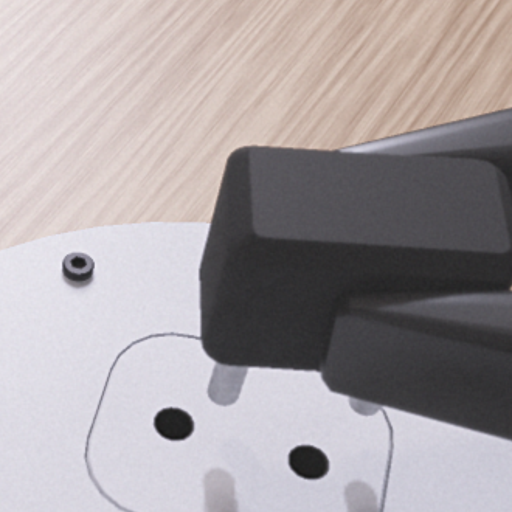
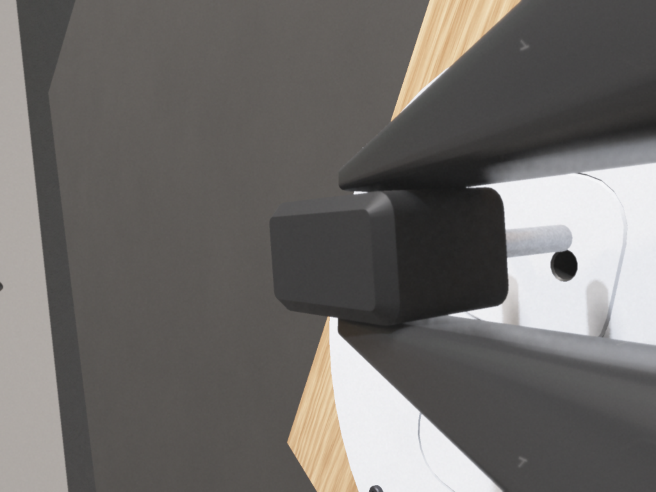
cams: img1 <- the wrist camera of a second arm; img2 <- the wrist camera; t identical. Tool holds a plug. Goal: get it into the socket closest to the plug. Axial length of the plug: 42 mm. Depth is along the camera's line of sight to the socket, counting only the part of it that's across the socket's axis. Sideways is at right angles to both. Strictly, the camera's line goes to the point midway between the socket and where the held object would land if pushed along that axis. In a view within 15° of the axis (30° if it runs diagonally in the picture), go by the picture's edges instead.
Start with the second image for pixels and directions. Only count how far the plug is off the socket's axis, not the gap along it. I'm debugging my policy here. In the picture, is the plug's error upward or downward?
Upward
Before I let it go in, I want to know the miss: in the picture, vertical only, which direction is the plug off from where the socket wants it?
Up
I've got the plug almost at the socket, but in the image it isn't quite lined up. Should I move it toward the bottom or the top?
bottom
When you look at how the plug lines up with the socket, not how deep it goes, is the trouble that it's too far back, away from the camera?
No
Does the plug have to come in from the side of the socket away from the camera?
No
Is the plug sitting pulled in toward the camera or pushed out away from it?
Pulled in toward the camera, 5.7 mm.
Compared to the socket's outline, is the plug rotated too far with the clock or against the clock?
against
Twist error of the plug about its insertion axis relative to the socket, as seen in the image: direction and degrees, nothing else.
counterclockwise 14°
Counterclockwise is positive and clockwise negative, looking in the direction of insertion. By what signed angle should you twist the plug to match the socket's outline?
-14°
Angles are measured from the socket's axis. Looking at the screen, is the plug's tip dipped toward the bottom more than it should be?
No
